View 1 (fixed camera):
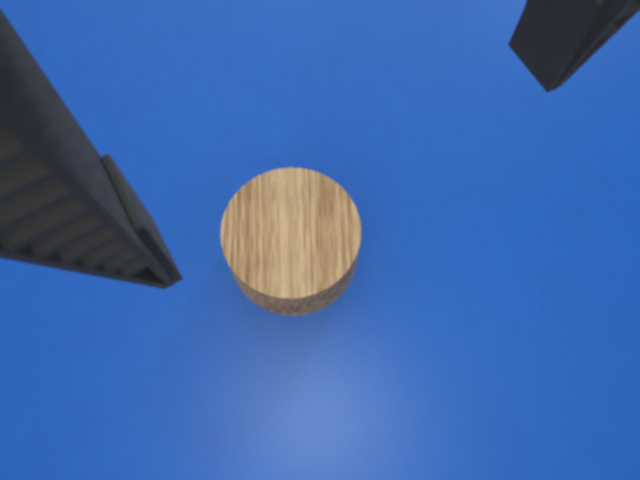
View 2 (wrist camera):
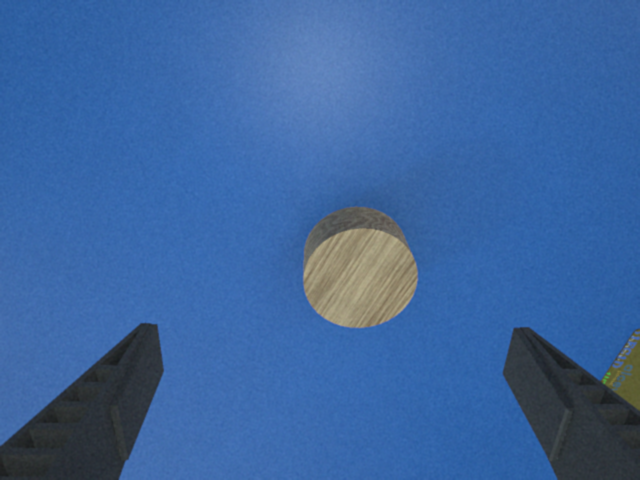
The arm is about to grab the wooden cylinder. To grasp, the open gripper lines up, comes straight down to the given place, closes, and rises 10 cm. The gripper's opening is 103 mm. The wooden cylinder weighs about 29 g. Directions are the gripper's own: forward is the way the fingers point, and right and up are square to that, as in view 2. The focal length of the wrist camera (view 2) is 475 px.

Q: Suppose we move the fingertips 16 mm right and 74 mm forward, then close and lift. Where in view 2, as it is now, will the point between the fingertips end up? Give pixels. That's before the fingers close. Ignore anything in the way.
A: (364, 241)

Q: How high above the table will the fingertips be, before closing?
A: 16 mm

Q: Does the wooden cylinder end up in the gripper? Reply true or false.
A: true
